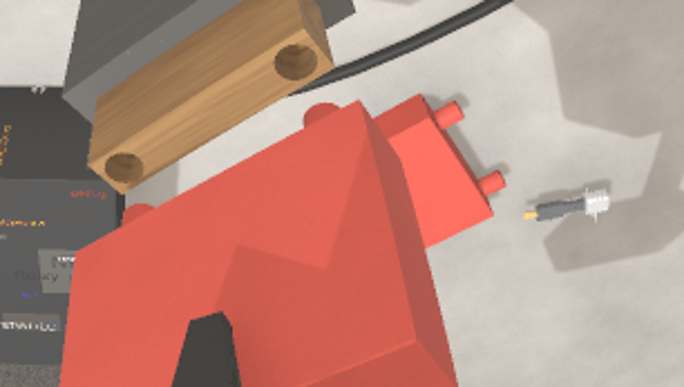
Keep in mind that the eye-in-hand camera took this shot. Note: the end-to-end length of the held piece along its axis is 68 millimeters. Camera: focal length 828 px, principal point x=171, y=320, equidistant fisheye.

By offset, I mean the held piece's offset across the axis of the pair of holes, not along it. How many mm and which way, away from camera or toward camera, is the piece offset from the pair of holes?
6.2 mm away from the camera.
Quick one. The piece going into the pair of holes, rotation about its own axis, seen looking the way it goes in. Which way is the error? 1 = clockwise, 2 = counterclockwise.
1
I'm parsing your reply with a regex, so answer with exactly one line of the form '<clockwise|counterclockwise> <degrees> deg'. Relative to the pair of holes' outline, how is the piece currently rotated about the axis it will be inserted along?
clockwise 2 deg
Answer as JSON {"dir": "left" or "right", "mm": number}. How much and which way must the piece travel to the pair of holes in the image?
{"dir": "left", "mm": 4.4}
